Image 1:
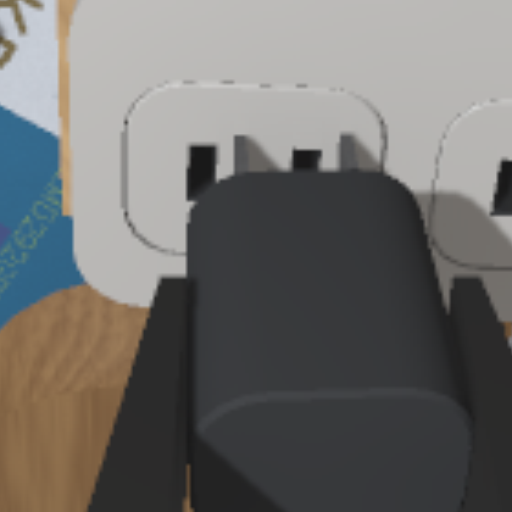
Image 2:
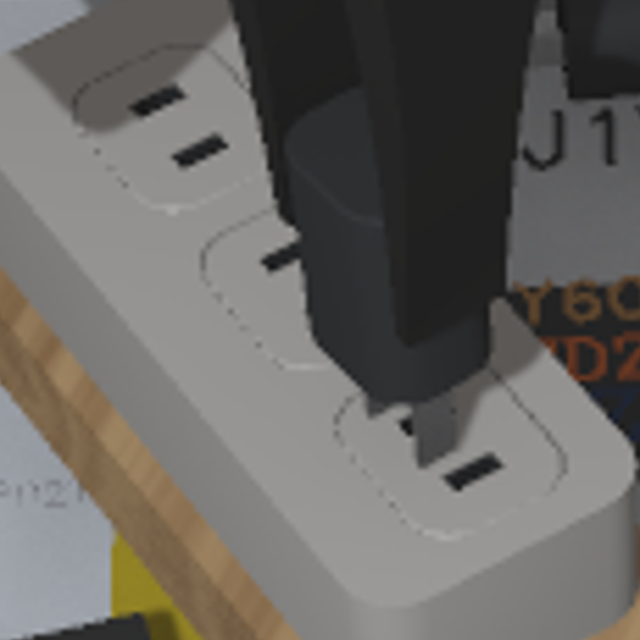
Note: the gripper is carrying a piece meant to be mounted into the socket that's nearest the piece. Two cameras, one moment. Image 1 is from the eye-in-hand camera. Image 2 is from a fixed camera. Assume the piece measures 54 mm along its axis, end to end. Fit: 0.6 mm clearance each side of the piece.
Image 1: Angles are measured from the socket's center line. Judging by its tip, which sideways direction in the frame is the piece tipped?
Left

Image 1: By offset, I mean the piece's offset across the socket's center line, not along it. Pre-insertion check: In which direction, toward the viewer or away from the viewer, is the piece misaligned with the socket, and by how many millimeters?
Toward the viewer, 3.1 mm

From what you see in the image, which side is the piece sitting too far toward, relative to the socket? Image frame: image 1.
The right

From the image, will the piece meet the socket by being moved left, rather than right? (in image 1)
Yes

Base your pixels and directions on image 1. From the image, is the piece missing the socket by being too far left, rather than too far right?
No
